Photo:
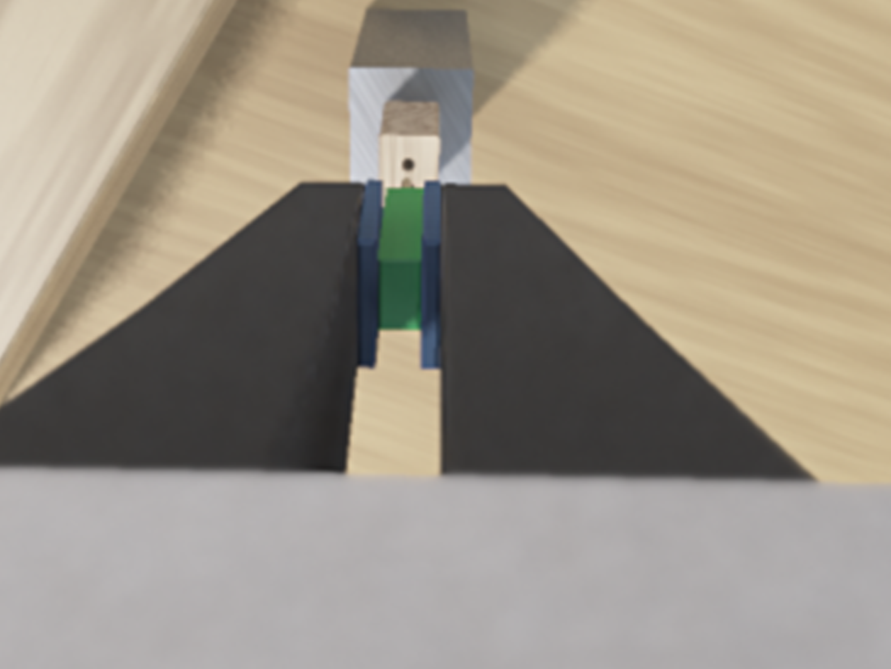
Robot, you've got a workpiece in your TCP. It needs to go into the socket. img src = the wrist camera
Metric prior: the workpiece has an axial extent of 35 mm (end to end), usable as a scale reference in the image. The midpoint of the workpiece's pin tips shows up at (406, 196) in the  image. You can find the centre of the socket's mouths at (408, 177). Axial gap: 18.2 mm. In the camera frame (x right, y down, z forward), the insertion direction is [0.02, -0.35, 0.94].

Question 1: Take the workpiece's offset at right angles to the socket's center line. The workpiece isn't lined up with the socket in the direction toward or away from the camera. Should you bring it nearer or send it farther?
Farther

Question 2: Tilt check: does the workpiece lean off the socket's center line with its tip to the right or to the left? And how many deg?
0 degrees

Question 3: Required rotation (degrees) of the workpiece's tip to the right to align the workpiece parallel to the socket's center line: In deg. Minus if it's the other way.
0

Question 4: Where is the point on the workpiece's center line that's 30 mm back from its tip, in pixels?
(400, 279)

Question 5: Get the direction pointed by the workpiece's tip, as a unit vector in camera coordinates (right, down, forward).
[0.02, -0.35, 0.94]

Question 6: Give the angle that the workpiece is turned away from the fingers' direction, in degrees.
0 degrees

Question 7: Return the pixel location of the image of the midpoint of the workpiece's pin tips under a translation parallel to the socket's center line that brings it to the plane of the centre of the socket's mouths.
(408, 157)

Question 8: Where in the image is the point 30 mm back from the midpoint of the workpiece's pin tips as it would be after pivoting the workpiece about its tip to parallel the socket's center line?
(400, 279)

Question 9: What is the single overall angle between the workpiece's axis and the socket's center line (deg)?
0 degrees
